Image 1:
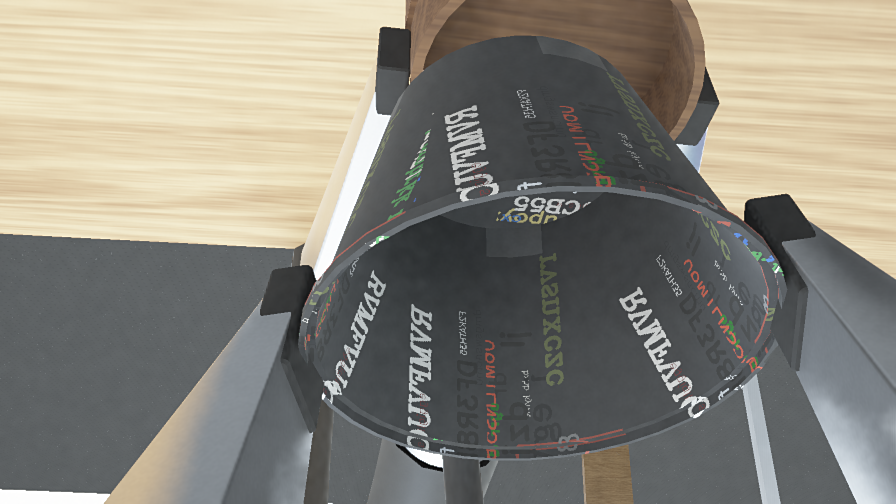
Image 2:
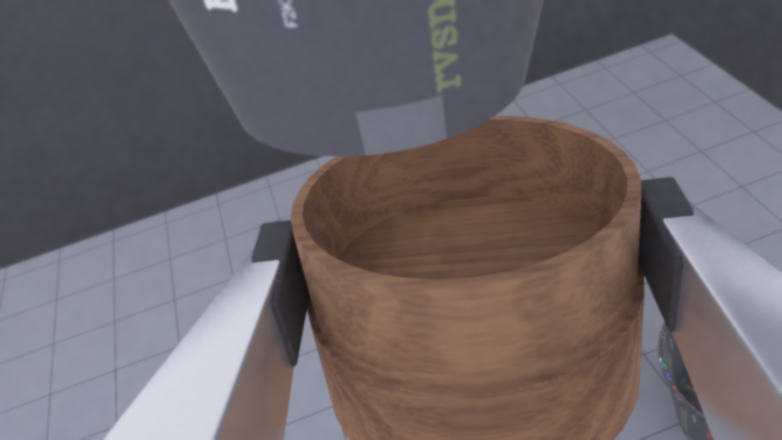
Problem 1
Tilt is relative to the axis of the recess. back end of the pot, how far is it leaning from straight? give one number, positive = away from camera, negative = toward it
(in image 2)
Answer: -4°
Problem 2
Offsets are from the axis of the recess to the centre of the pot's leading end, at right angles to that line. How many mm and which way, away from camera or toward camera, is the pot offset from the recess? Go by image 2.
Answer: 1 mm away from the camera.
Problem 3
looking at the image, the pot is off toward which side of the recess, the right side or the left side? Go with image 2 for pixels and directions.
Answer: the left side
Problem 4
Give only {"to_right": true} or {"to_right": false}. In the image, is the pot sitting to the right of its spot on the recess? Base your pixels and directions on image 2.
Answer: {"to_right": false}
